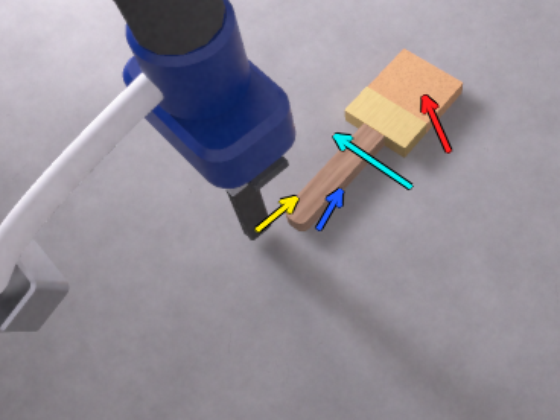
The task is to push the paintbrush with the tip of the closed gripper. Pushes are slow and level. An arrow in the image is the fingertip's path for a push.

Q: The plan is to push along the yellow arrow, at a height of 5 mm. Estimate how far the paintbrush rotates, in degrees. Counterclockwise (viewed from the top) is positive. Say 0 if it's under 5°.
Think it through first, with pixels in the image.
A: The push goes from (257, 229) to (295, 198).
In the image, it goes mostly right.
The center of mass is at (380, 127).
The push's line passes through the center of mass.
Pushing right, through the center of mass, slides it with almost no turn.
Answer: 0
